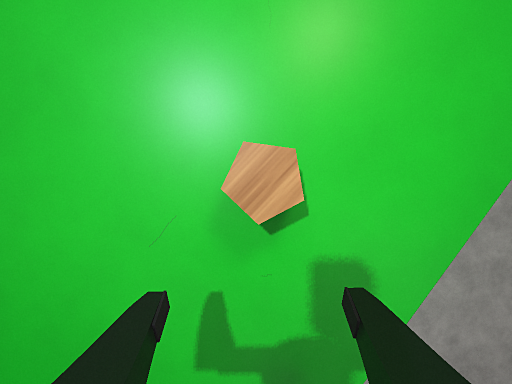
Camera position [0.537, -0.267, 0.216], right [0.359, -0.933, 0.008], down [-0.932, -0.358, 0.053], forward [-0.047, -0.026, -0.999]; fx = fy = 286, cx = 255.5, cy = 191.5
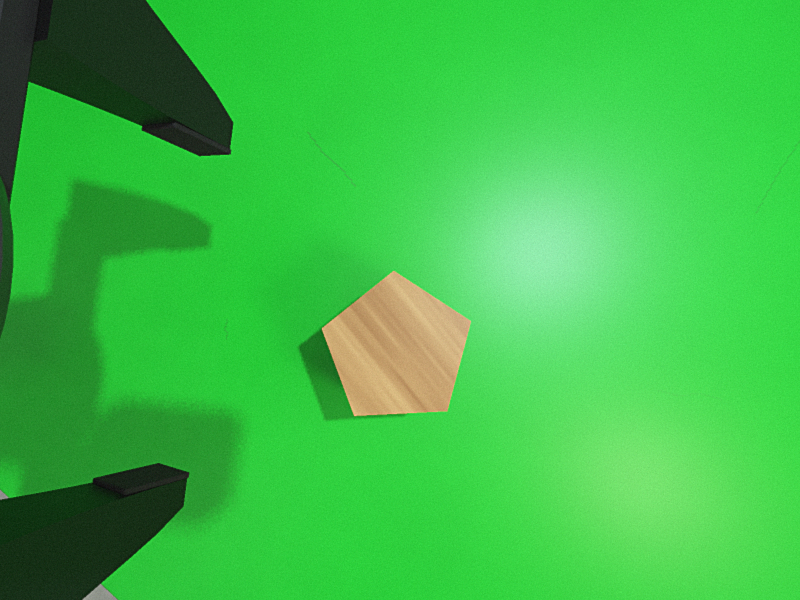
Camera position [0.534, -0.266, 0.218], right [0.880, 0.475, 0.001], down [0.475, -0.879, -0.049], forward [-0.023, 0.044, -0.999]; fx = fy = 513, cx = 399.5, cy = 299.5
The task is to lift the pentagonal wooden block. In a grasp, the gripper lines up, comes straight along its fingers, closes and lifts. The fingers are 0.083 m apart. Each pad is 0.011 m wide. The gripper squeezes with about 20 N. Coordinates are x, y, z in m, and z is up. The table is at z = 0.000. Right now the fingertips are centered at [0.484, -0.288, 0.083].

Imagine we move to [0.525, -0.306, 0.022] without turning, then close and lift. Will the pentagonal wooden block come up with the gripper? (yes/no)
no

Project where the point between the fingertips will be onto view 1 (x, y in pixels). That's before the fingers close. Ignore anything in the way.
[300, 214]

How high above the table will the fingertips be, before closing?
0.022 m
